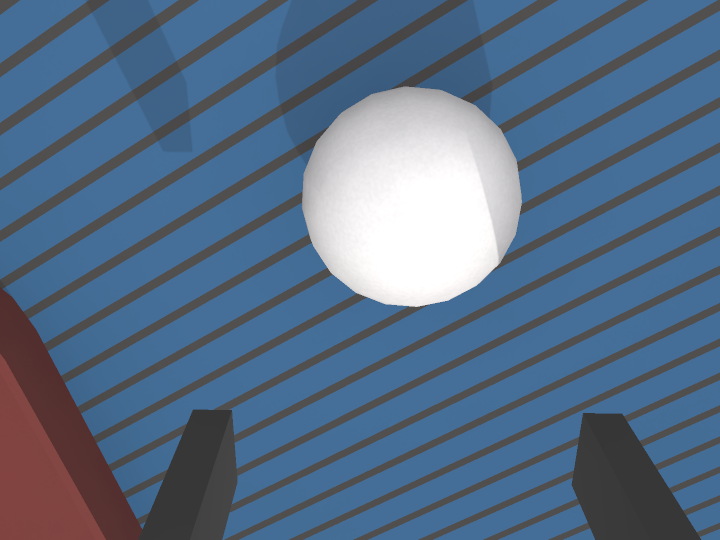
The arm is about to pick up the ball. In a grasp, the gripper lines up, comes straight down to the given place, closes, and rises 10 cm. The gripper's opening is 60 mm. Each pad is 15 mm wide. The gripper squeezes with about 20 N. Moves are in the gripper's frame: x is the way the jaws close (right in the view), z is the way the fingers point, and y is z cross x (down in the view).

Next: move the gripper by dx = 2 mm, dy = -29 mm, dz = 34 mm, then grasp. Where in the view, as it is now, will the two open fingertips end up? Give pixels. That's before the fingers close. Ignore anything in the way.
(265, 225) and (551, 228)

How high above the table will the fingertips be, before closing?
25 mm

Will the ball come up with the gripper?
Yes.
